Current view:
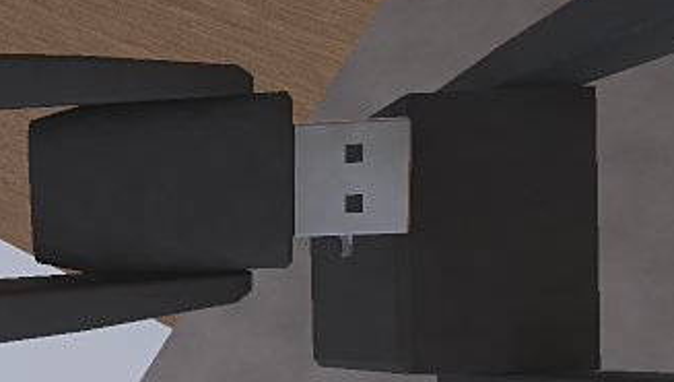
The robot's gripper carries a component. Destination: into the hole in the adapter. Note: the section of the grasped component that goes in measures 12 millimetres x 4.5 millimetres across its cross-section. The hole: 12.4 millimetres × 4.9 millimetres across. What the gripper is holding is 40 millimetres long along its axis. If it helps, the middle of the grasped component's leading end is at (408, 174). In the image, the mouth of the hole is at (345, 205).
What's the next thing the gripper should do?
Tilt the component's tail end 11° toward the camera, pivoting on its leading end. Roll it 11° counterclockwise, as seen from its tail end. Move the component 3.3 mm down in the image and 27.2 mm away from the camera. Then slide it straight in.
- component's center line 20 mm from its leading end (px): (216, 183)
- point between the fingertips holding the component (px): (244, 182)
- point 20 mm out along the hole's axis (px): (189, 211)

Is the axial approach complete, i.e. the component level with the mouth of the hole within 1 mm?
yes
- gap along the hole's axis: 0.6 mm
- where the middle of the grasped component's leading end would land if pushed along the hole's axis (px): (414, 174)
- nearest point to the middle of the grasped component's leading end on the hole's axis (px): (341, 205)
